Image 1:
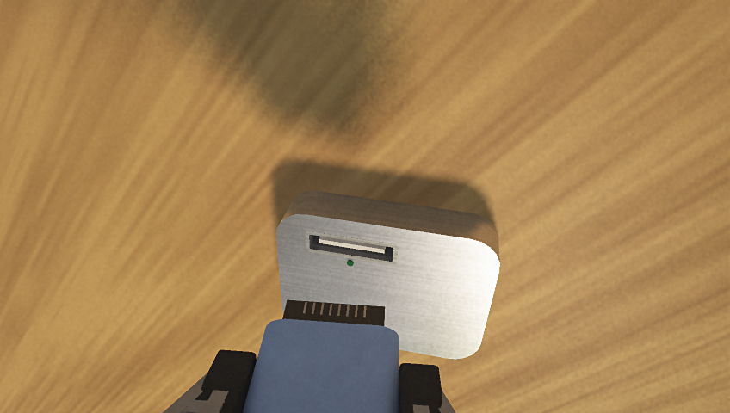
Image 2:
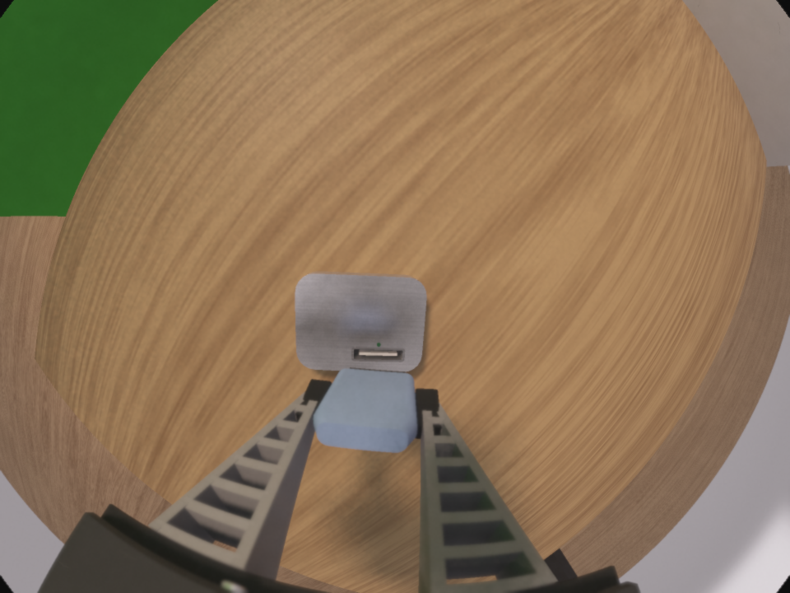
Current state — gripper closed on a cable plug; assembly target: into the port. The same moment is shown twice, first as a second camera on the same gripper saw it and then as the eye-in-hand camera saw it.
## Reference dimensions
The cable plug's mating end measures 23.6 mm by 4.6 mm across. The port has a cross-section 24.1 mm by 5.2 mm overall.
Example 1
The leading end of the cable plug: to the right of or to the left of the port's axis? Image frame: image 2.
Left
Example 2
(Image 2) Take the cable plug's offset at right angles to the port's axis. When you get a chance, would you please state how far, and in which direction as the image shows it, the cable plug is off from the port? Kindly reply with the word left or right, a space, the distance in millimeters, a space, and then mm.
left 1.6 mm
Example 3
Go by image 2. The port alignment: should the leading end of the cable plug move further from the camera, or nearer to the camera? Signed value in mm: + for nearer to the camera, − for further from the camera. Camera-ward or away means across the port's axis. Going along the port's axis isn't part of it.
-0.3
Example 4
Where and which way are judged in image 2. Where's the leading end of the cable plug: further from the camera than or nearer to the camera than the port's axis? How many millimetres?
Nearer, 0.3 mm
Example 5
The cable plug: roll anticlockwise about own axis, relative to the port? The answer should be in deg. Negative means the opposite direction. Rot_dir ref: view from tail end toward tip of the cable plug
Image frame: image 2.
-0.3
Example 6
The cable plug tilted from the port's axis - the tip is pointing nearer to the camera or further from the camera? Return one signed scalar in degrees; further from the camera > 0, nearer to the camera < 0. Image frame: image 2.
4.3
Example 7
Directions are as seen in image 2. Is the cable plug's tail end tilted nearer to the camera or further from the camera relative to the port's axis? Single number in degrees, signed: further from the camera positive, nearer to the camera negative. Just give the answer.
-4.3
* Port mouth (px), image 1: (350, 248)
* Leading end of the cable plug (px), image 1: (335, 308)
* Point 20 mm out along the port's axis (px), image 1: (332, 298)
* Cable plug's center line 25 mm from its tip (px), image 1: (322, 404)
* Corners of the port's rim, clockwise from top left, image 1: (309, 234), (393, 247), (392, 261), (309, 248)
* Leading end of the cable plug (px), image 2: (377, 374)
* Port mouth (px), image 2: (378, 354)
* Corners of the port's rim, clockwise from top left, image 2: (353, 349), (402, 350), (402, 359), (353, 358)
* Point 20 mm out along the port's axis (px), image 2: (380, 371)
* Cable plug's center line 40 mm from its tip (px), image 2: (365, 422)
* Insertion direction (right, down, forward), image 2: [-0.10, -0.18, 0.98]
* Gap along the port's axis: 23.4 mm
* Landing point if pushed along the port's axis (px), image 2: (375, 354)
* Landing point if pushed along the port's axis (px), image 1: (356, 248)
